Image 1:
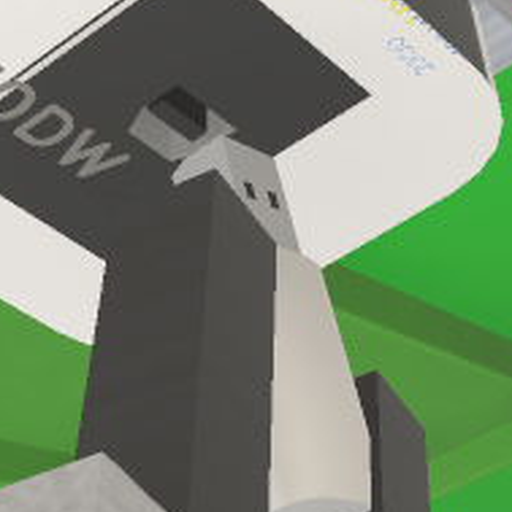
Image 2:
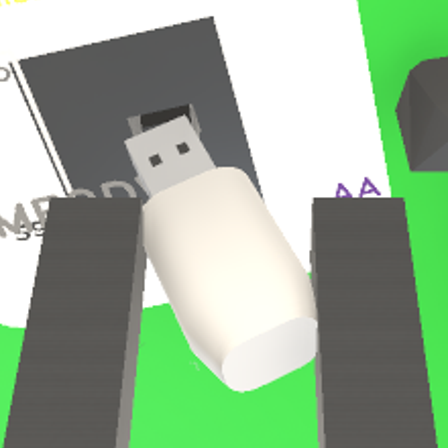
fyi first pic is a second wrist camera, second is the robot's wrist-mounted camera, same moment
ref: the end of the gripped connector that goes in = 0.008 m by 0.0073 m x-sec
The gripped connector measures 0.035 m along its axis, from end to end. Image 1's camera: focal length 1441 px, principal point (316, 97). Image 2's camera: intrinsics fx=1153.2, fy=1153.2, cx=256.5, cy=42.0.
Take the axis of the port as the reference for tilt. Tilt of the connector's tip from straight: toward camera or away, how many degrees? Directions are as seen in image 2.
Away, 3°

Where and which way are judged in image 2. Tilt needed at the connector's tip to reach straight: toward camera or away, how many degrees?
Toward, 3°

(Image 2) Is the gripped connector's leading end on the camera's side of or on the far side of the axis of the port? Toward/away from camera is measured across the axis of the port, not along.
camera's side

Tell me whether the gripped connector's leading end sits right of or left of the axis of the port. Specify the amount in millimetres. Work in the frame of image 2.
left, 0.8 mm

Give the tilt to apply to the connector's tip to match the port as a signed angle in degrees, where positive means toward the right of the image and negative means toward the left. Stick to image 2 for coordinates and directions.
+16°

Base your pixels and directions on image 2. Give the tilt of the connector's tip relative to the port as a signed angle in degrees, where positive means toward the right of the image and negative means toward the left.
-16°

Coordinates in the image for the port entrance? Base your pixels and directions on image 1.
(178, 127)

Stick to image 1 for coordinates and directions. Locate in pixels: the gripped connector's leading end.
(218, 162)

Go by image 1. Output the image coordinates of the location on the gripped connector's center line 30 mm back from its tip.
(295, 459)

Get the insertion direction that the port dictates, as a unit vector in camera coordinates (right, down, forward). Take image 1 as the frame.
[-0.07, -0.69, 0.72]

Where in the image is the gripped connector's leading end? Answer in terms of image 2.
(161, 147)

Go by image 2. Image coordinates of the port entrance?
(167, 132)

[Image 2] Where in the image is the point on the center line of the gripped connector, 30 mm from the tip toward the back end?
(253, 318)

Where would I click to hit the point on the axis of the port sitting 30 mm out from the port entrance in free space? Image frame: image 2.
(180, 313)

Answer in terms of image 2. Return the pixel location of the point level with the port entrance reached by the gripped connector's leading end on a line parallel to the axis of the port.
(158, 104)

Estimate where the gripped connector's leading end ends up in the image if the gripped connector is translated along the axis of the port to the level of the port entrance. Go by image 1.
(216, 102)

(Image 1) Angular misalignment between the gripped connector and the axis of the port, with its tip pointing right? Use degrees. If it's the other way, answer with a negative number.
-11

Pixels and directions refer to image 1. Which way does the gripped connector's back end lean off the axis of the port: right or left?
right

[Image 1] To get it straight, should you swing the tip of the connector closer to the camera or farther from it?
farther

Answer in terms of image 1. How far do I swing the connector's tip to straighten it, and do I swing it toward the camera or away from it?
12°, away from the camera
